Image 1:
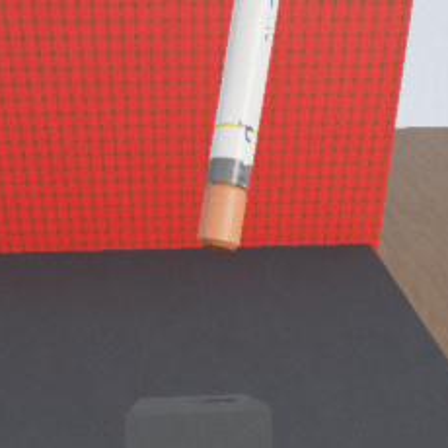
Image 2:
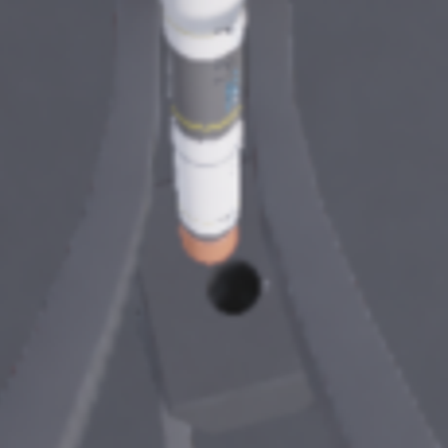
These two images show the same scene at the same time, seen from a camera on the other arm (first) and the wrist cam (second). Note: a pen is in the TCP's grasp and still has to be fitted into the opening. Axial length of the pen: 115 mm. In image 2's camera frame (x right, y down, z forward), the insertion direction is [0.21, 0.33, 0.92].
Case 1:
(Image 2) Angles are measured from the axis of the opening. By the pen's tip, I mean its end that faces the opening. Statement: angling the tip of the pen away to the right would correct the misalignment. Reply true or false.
true
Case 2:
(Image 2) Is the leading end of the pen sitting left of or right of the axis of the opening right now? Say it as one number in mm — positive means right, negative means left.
1.5
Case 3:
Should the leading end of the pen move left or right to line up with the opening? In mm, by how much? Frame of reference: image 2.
left, 1.5 mm
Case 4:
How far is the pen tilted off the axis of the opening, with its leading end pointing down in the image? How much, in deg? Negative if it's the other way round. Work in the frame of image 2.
4
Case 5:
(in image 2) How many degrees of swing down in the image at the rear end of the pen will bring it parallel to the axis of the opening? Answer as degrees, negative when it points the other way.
4
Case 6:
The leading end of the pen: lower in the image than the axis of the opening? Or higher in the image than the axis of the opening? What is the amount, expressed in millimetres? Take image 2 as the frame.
higher, 2.5 mm
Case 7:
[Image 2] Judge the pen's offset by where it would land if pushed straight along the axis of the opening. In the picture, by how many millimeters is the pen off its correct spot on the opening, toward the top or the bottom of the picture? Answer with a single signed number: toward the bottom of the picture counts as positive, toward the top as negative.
-2.5 mm
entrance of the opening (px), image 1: (212, 400)
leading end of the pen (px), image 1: (217, 248)
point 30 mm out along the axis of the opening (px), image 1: (206, 243)
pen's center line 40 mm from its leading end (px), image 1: (251, 35)
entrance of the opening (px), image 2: (233, 287)
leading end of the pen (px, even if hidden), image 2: (209, 237)
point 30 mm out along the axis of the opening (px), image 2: (198, 253)
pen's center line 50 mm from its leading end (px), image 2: (206, 126)
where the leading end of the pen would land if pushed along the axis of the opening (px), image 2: (242, 271)
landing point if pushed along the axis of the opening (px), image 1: (222, 399)
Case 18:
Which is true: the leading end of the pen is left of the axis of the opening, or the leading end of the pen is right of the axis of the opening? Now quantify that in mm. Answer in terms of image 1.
right, 1.9 mm
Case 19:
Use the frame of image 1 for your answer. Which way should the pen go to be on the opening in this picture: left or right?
left
